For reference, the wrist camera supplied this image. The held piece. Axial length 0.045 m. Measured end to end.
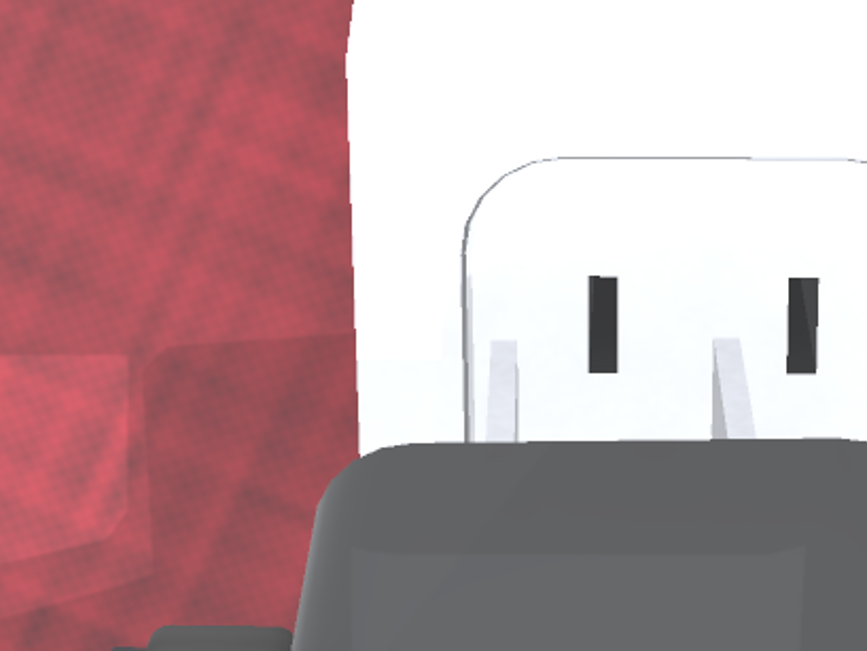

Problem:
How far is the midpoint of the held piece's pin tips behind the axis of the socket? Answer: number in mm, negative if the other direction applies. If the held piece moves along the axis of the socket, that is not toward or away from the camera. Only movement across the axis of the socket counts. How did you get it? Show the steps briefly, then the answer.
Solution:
Leading end at (614, 461), socket at (702, 398)
Gap along the axis ≈ 12.1 mm
Pushed straight in, it lands at (617, 365)
Its miss has a component of 34.1 px toward the viewer
Scale that way ≈ 14.22 px/mm
Offset = 34.1 / 14.22 = 2.4 mm
So: -2.4
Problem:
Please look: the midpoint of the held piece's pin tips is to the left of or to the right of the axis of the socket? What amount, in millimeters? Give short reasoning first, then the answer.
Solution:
Leading end at (614, 461), socket at (702, 398)
Gap along the axis ≈ 12.1 mm
Pushed straight in, it lands at (617, 365)
Its miss has a component of 84.0 px to the left
Scale that way ≈ 15.58 px/mm
Offset = 84.0 / 15.58 = 5.4 mm
So: Left, 5.4 mm
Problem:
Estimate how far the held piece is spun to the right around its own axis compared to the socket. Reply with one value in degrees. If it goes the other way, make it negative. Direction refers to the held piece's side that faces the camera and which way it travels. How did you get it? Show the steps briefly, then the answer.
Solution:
Across its leading end, its midline runs from (493, 462) to (736, 459)
Matched to the socket, that would run from (493, 463) to (736, 459)
So it's rolled about 0°
So: 0
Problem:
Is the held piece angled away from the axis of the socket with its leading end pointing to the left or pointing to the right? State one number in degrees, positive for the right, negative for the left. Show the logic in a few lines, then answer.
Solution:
Leading end at (614, 461)
10 mm back along its center line: (620, 566)
If it were straight, that would be at (612, 555)
The difference has a component of 7.9 px to the right
At about 18.55 px/mm, that's 7.9 / 18.55 = 0.4 mm
Its rear end leans asin(0.4 / 10) = 2° that way, so its leading end points to the left
So: -2
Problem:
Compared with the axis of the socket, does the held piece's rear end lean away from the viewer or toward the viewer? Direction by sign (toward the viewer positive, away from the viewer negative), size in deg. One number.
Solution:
-4
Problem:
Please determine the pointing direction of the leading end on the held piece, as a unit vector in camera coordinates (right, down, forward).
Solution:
[-0.02, -0.31, 0.95]
